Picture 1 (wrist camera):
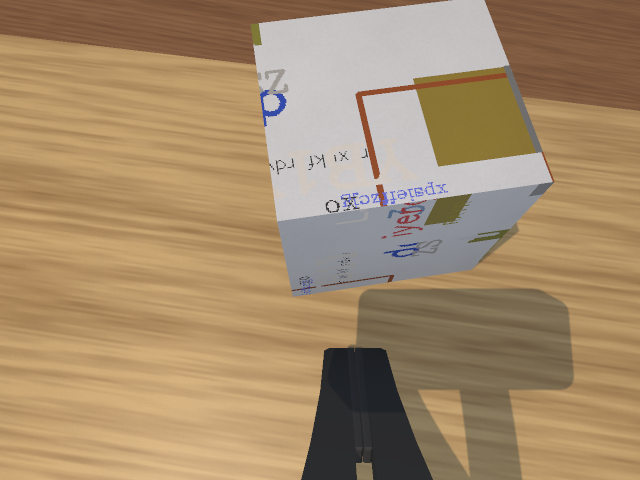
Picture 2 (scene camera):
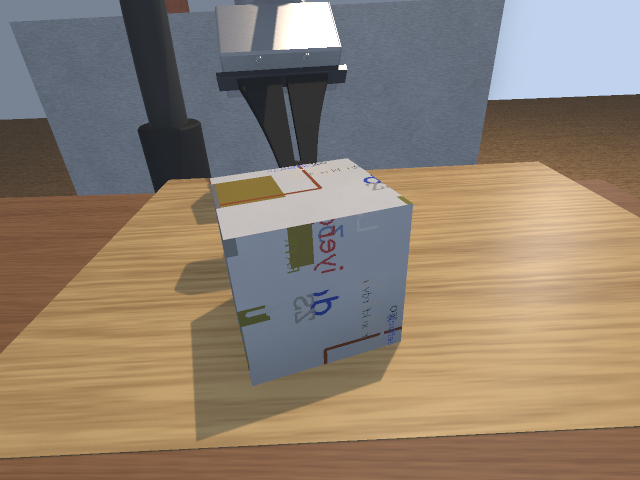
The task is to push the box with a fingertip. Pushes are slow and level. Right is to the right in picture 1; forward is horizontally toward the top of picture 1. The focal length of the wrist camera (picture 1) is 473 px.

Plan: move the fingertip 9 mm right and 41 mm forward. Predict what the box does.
It slides along with almost no turn.
